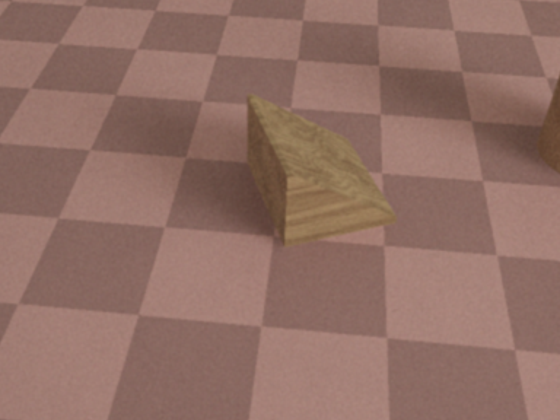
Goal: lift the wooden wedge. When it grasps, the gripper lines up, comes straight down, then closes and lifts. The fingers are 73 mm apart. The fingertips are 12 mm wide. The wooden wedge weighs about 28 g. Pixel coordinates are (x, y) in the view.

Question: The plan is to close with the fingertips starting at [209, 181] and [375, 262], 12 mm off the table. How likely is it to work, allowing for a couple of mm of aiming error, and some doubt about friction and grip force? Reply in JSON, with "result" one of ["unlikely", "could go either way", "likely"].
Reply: {"result": "unlikely"}
